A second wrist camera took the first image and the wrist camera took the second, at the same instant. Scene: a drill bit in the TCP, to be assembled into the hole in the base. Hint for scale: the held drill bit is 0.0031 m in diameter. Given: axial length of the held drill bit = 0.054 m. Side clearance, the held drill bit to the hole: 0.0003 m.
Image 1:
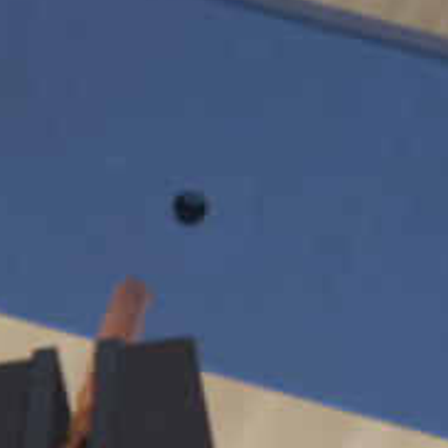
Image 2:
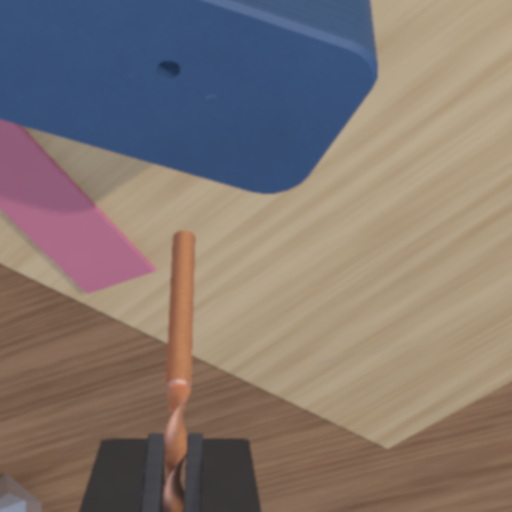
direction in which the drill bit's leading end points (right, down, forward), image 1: [0.03, 0.00, 1.00]
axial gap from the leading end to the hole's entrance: 34.0 mm
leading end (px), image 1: [131, 294]
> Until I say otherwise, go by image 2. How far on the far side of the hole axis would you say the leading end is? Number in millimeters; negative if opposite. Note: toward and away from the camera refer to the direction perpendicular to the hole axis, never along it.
-1.7
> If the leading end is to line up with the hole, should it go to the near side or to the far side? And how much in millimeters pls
1.7 mm to the far side
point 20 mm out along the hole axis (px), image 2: [163, 166]
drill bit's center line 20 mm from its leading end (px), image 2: [179, 359]
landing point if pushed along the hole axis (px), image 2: [190, 62]
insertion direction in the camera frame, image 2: [-0.01, -0.70, 0.72]
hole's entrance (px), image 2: [168, 69]
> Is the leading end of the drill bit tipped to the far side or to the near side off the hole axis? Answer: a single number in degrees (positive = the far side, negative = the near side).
2.8
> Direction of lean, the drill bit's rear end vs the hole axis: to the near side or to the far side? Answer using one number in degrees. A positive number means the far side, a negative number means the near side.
-2.8
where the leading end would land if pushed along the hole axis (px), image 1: [159, 227]
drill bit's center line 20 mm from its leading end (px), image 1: [110, 360]
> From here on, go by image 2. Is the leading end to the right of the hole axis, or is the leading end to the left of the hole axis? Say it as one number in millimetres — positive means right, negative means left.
3.3
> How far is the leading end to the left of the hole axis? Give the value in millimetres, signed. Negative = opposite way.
-3.3
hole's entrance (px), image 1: [189, 208]
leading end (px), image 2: [184, 236]
